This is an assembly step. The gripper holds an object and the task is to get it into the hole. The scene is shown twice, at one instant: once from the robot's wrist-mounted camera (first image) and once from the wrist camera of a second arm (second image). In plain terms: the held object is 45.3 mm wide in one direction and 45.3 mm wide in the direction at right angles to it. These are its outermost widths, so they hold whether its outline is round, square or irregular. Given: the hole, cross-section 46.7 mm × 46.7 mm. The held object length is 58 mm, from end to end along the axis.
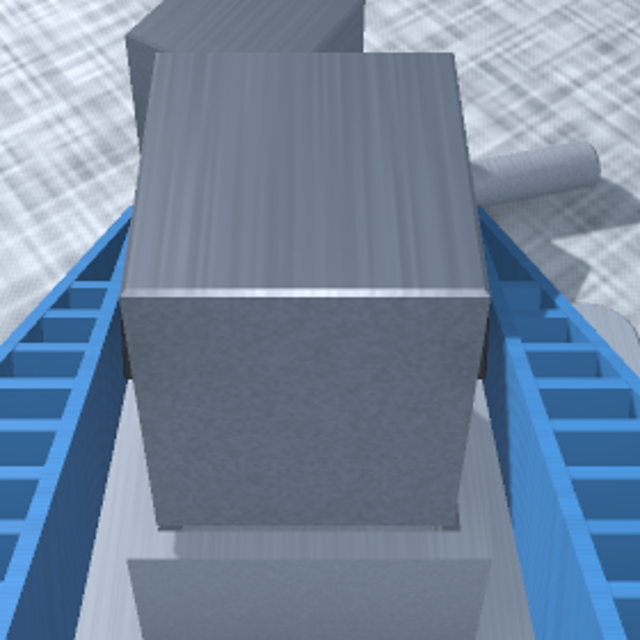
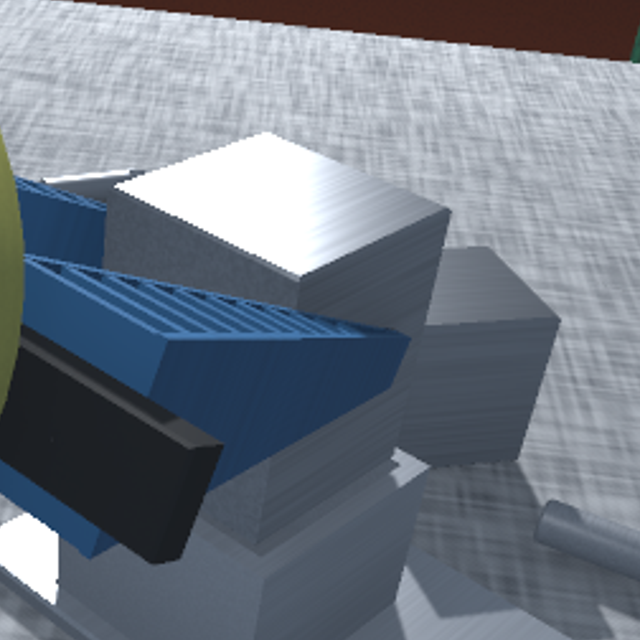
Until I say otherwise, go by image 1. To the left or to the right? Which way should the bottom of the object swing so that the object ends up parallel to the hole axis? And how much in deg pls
0°
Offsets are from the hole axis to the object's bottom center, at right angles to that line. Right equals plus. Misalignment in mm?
-0.7 mm
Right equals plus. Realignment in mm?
0.7 mm
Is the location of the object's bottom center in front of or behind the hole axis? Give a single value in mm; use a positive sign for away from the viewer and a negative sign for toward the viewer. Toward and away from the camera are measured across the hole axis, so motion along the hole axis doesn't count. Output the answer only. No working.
-1.1
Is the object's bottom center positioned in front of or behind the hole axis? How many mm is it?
1.1 mm in front
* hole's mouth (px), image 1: (308, 396)
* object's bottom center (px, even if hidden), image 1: (305, 396)
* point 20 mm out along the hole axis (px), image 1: (309, 325)
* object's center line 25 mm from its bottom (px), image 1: (305, 305)
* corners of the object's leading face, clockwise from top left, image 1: (185, 290), (424, 290), (447, 523), (162, 523)
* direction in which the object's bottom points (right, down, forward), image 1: [0.00, 0.77, 0.64]
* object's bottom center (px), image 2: (243, 450)
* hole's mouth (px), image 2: (247, 456)
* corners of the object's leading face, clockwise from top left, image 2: (96, 442), (232, 371), (388, 458), (255, 544)
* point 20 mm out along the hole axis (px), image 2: (260, 376)
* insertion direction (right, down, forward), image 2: [-0.07, 0.81, 0.59]
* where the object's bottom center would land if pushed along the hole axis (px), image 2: (242, 456)
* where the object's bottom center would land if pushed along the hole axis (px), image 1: (305, 402)
